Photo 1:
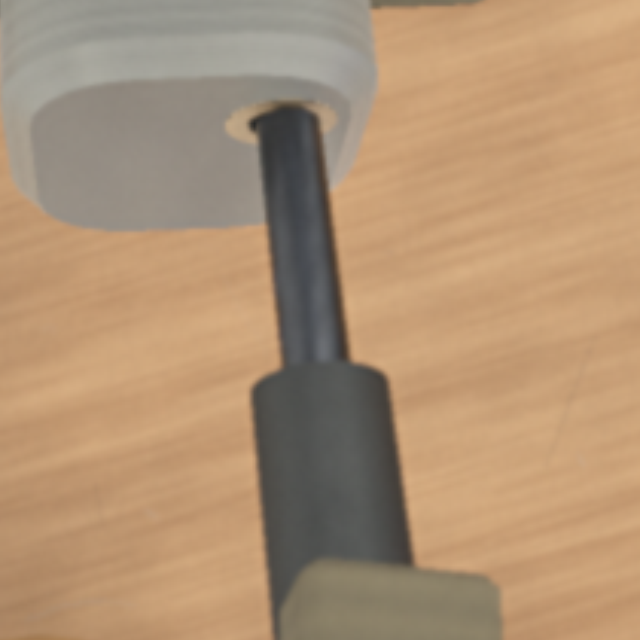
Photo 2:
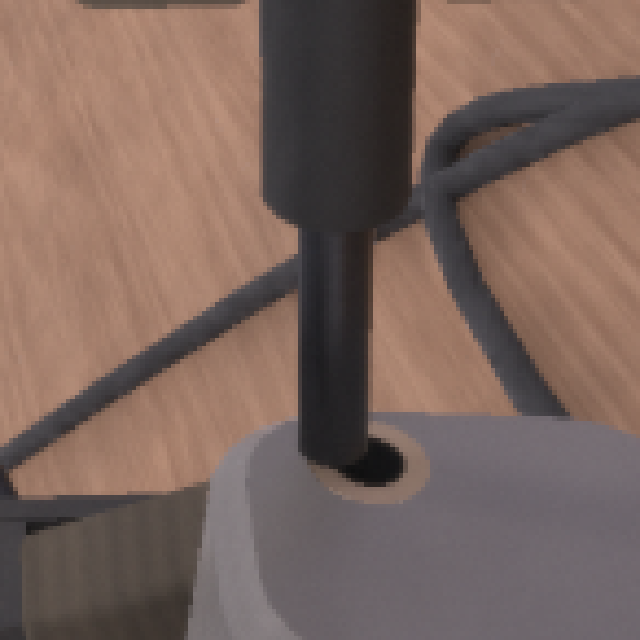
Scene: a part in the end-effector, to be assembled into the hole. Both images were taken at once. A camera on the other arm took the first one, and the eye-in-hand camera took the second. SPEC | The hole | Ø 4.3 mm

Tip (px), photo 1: (287, 116)
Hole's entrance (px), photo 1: (281, 122)
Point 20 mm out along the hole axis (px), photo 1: (308, 436)
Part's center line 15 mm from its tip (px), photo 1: (313, 339)
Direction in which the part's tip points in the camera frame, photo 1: [-0.02, -0.85, 0.53]
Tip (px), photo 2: (332, 451)
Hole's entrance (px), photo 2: (368, 461)
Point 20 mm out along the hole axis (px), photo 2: (426, 170)
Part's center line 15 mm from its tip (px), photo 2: (335, 235)
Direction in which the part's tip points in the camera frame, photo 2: [0.02, 0.83, 0.56]
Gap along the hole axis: 1 mm
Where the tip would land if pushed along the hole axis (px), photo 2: (331, 458)
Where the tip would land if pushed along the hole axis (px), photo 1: (286, 108)
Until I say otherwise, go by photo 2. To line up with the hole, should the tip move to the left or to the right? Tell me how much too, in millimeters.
2 mm right
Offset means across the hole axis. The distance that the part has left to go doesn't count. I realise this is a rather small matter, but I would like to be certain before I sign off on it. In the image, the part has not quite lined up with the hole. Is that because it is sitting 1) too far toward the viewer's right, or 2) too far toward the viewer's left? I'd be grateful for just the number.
2
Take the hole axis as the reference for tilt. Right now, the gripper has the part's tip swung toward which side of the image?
Right
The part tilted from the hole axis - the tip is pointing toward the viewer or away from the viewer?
Away
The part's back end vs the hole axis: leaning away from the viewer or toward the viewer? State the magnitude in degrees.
1.6° toward
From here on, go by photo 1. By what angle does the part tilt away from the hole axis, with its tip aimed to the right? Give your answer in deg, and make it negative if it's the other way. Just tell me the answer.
-1.3
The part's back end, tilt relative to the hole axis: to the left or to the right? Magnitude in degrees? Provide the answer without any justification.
1.3° right
